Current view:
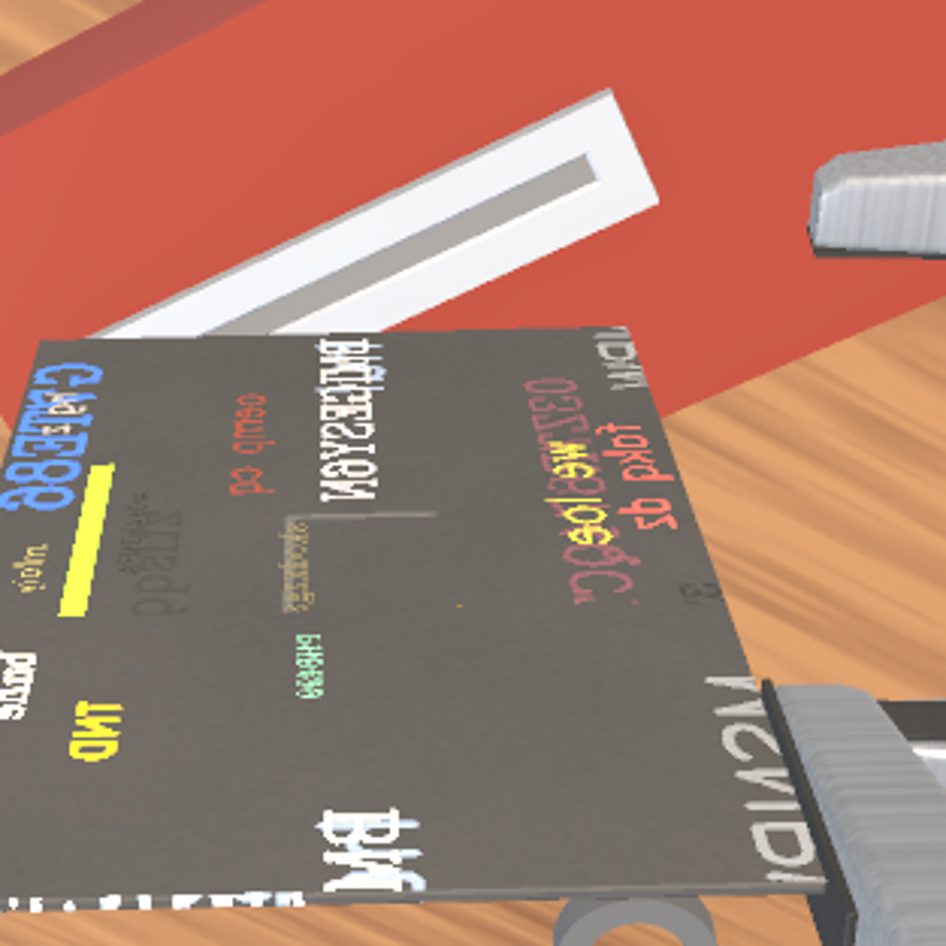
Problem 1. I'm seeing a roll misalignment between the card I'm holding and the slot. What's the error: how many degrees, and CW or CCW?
26° CW
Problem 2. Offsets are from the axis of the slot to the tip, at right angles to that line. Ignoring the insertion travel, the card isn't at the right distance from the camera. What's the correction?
Move it farther from the camera.
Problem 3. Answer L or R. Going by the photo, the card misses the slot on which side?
L
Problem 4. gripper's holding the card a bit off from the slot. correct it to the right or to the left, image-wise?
to the right
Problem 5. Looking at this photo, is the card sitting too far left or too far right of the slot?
It's sitting too far left.
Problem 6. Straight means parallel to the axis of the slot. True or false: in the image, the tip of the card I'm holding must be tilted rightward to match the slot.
True
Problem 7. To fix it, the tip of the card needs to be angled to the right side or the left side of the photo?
It needs to be angled to the right side.
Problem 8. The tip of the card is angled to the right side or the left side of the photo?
It is angled to the left side.
